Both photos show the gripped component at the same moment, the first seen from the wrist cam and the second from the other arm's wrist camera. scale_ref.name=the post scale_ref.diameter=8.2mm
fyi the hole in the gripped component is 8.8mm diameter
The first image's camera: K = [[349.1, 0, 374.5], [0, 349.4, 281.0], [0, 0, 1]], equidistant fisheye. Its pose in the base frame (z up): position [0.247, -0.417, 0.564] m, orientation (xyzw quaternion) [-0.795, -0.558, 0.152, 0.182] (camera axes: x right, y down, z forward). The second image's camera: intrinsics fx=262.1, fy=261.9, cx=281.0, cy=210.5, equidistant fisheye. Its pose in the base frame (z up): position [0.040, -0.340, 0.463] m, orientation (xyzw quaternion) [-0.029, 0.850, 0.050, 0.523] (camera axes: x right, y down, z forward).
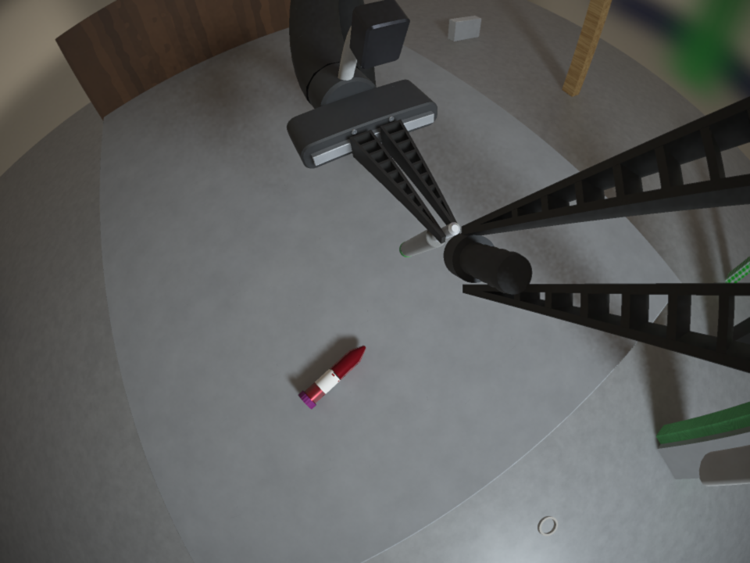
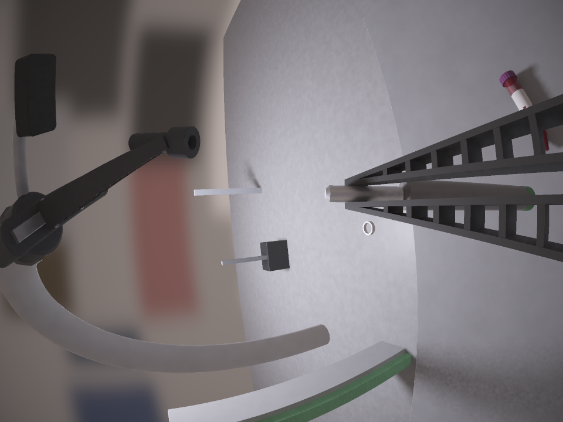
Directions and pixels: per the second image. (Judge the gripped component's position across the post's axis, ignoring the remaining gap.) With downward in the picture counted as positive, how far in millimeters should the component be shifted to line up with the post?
+27.6 mm
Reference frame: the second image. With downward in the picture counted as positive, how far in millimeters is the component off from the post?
-27.6 mm
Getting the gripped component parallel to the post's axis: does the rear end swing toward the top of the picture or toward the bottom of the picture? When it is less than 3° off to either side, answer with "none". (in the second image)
Down
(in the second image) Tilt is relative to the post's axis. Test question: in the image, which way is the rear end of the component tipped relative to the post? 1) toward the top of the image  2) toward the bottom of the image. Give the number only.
1
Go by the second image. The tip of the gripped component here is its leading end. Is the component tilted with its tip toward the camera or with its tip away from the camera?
It's tilted 10° with its tip toward the camera.
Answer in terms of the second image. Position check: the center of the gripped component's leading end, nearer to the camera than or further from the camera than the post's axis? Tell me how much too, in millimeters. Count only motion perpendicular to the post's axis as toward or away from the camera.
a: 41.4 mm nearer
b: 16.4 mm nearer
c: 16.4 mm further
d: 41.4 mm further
c
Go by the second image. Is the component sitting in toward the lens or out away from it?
out
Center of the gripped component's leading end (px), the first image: (464, 255)
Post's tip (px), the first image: (455, 228)
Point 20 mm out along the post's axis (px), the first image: (467, 223)
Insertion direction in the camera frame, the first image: [-0.12, 0.00, 0.99]
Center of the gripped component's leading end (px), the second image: (192, 142)
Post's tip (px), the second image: (325, 193)
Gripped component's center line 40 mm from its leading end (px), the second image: (140, 142)
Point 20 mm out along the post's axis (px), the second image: (283, 193)
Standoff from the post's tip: 71.0 mm
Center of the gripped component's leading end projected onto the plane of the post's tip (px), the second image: (321, 139)
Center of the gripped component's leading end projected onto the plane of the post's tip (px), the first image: (421, 264)
